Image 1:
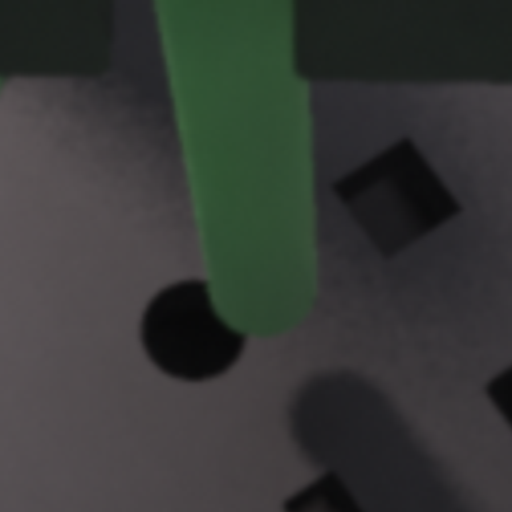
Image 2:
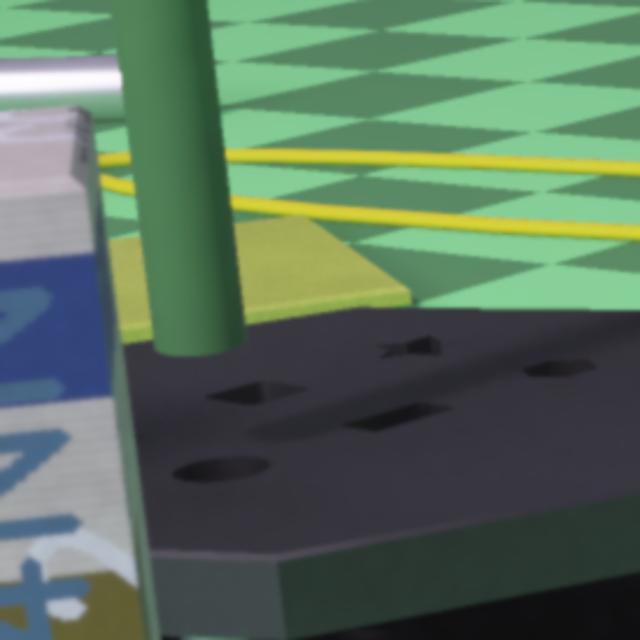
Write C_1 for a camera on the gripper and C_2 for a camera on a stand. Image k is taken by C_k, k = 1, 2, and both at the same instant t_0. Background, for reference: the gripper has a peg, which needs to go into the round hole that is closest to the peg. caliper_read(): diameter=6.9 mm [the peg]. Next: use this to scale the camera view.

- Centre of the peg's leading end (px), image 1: (263, 285)
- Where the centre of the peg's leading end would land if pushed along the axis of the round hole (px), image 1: (259, 328)
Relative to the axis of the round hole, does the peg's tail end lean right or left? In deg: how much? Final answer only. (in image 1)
Left, 4 degrees
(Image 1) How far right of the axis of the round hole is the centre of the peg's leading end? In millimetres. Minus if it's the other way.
4.4
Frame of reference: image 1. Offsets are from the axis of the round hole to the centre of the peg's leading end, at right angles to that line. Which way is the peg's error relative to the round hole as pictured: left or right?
Right
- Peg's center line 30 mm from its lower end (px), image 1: (241, 90)
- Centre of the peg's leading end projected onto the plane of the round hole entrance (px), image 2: (214, 455)
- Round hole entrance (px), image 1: (193, 330)
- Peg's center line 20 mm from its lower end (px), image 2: (168, 79)
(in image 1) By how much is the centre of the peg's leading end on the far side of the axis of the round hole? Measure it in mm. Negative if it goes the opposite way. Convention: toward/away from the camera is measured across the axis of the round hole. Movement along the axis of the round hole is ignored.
0.4
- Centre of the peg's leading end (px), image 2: (201, 342)
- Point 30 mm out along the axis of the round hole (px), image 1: (194, 161)
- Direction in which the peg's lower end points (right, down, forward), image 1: [0.05, 0.22, 0.97]
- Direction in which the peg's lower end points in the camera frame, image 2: [0.05, 0.93, 0.36]
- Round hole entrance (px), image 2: (221, 469)
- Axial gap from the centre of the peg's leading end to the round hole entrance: 8.8 mm
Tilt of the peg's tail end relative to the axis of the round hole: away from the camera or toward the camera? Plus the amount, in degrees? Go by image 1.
0 degrees
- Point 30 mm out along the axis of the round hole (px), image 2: (172, 66)
